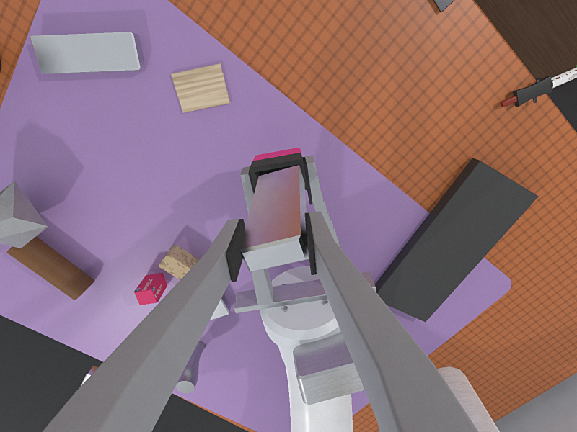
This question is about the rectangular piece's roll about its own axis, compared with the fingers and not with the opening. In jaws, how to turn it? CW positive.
+11.1°

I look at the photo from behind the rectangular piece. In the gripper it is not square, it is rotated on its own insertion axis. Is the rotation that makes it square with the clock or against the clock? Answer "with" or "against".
with

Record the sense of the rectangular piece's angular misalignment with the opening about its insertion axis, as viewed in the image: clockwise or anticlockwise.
anticlockwise

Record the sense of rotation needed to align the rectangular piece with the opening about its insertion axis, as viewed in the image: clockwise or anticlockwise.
clockwise

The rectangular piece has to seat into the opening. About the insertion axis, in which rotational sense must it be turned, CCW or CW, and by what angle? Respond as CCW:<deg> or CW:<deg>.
CW:6.7

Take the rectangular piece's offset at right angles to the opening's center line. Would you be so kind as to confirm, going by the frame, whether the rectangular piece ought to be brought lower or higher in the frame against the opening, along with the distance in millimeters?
Lower, 2 mm

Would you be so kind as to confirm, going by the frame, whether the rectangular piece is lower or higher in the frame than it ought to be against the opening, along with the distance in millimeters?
Higher, 2 mm

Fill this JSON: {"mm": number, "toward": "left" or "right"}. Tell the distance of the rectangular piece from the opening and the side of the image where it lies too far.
{"mm": 2, "toward": "right"}

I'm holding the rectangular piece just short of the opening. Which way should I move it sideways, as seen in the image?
Left.

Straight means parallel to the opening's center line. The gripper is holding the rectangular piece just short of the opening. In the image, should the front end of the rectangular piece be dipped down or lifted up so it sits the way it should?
down

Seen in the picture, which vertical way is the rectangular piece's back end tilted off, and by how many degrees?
Down, 8.2°

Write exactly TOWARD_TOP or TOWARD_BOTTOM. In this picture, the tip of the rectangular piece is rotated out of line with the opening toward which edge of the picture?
TOWARD_TOP

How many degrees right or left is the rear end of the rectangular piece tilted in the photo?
2.0° left.

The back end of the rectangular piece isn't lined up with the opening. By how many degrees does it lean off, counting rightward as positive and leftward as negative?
-2.0°

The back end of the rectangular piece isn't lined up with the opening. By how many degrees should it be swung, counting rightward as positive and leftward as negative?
+2.0°
